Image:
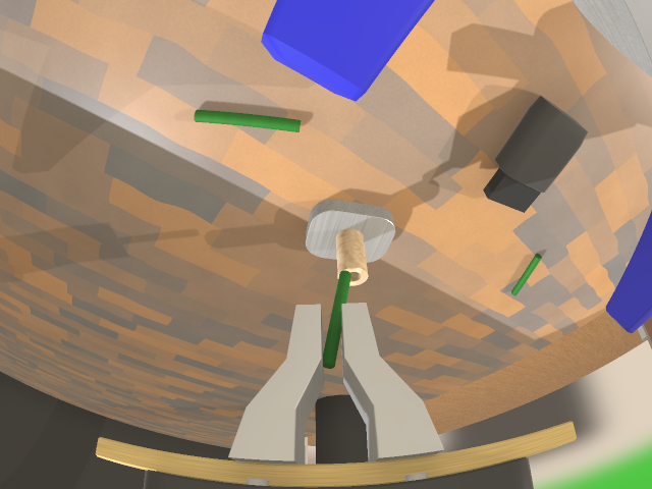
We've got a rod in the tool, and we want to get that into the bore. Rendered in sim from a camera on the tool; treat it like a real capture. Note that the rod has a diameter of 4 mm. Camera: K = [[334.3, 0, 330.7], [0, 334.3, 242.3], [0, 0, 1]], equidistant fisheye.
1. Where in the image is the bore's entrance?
[353, 277]
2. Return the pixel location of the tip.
[345, 273]
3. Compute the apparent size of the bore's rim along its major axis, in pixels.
16 px
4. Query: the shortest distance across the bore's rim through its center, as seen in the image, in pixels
9 px
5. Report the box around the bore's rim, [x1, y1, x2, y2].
[345, 272, 360, 281]
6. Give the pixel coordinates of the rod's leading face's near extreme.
[345, 269]
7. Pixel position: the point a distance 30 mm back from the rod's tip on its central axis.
[330, 354]
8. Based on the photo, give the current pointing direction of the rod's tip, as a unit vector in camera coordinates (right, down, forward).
[0.17, -0.72, 0.67]
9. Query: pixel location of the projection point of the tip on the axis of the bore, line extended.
[353, 281]
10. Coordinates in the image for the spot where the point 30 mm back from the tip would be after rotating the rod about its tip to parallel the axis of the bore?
[351, 355]
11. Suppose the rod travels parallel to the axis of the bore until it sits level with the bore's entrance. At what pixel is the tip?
[345, 268]
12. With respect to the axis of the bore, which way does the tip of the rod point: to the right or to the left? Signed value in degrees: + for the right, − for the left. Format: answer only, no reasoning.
12
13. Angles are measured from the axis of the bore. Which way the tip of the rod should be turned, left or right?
It should be turned to the left.
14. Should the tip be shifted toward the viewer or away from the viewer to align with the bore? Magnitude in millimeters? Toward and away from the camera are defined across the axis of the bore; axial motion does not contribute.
Away, 5.1 mm
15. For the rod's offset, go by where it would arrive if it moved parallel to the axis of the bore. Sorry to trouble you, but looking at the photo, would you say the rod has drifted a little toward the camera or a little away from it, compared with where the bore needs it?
toward
